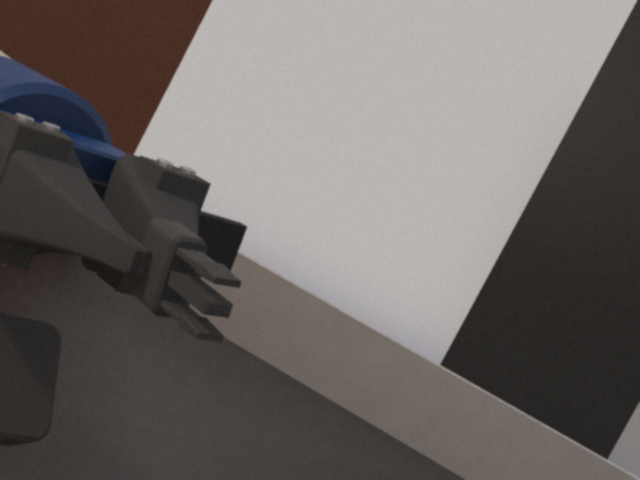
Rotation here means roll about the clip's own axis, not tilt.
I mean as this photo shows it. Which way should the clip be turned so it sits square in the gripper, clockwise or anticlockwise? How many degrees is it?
5° clockwise
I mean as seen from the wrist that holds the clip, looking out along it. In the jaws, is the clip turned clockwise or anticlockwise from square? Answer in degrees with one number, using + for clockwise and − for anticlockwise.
5
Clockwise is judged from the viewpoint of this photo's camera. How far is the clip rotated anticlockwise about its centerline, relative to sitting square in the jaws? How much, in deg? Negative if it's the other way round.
5
